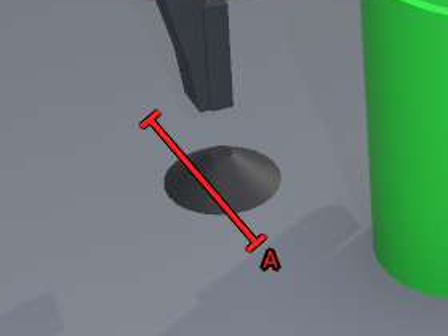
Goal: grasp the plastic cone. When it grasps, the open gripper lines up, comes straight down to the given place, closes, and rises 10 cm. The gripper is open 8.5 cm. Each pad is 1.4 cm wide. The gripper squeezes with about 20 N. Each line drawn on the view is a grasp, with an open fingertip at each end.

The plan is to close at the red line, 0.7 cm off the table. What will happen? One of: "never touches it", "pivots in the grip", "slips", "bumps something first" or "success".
slips
